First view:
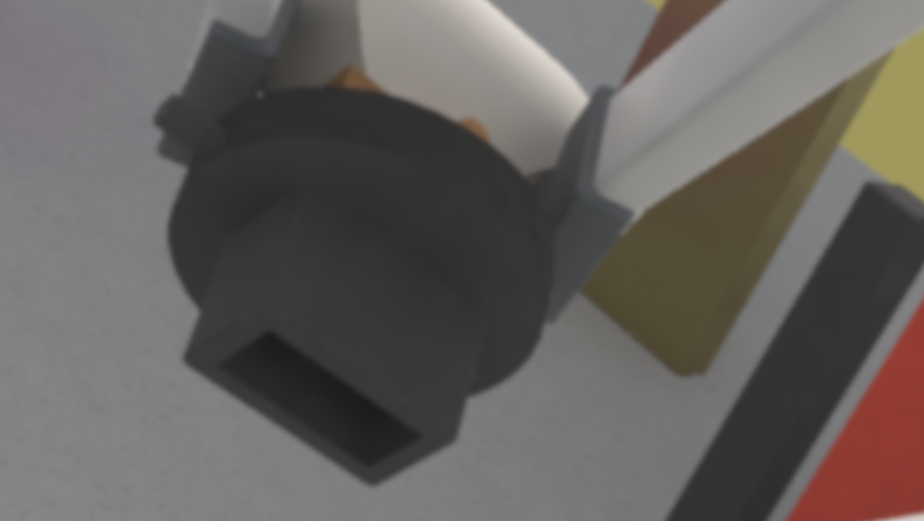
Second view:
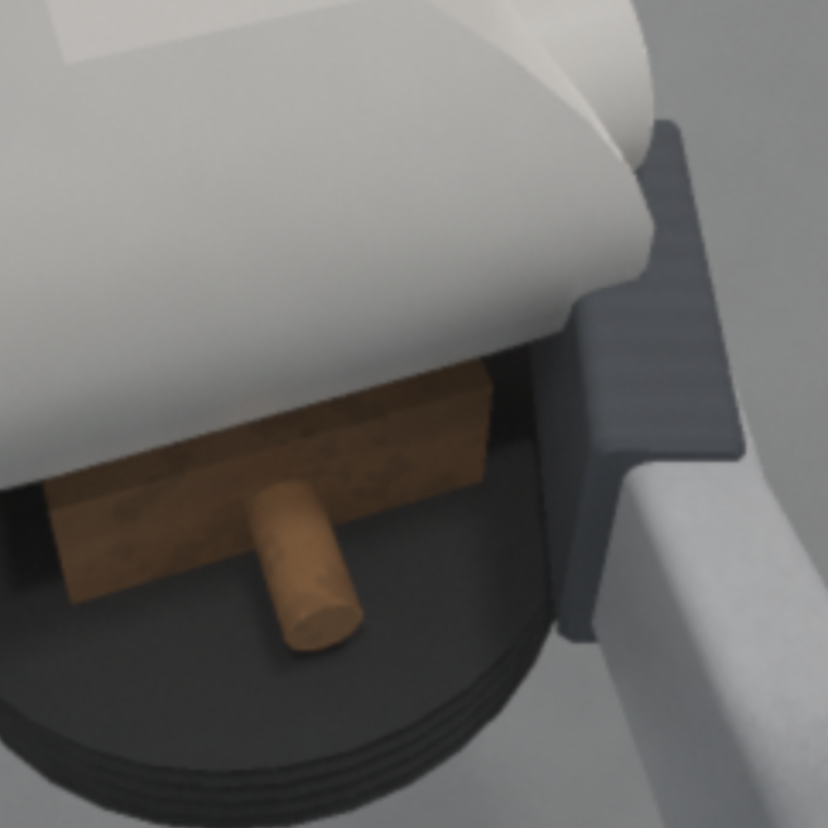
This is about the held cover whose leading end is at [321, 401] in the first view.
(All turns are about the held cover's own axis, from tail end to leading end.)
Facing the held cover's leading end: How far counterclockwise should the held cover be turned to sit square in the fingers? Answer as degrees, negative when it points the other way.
19.0
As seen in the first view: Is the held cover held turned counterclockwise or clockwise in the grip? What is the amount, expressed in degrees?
19.0° clockwise
